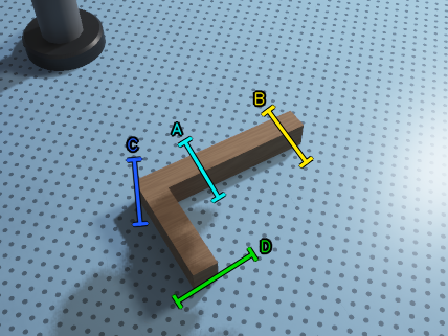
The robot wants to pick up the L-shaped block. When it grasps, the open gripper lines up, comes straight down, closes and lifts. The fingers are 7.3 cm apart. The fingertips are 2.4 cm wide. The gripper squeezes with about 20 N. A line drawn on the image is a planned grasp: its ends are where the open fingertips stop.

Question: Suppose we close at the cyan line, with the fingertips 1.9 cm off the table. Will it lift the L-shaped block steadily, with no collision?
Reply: Yes
